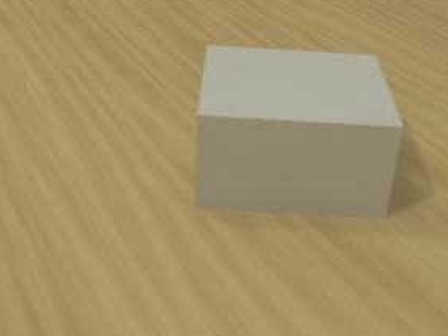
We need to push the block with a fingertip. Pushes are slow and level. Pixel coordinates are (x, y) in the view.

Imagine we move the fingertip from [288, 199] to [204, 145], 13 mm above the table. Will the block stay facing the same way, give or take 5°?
No
